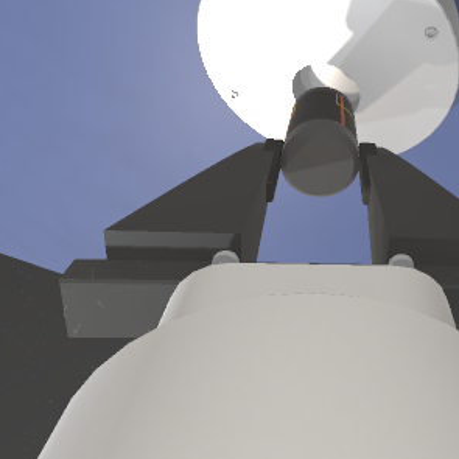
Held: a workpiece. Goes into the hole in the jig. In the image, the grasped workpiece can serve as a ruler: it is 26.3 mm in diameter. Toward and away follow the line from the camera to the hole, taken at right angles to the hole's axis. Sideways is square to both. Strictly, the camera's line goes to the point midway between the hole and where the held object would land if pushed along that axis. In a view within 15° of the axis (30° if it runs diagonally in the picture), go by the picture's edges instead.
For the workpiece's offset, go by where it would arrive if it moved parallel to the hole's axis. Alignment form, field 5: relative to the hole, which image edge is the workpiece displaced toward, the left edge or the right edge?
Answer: Right edge

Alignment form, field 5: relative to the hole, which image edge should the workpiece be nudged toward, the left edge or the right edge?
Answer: Left edge

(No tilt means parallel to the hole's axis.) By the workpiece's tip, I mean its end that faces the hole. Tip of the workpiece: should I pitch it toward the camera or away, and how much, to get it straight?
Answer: Toward, 22°

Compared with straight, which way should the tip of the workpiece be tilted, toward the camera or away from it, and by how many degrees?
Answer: Toward the camera, 22°

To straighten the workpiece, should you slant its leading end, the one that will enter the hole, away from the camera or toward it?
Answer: toward

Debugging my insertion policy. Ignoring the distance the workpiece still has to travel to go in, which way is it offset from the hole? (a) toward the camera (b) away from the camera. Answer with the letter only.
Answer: b

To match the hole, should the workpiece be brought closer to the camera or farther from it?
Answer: Closer

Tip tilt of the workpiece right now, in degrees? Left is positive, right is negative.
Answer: +8°

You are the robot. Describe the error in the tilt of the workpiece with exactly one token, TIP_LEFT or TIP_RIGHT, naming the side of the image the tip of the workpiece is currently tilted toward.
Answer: TIP_LEFT
